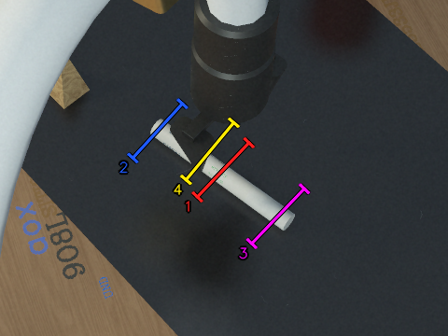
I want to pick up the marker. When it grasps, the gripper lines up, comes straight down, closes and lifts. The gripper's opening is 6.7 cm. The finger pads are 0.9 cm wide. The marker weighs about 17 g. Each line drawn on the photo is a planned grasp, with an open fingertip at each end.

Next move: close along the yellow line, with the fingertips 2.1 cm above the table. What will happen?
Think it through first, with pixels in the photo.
Open fingertips: (186, 179) and (233, 122)
Way in: clear.
Between the pads: nothing. They close 0.4 cm short of it.
Answer: The fingers miss it, and close on air.
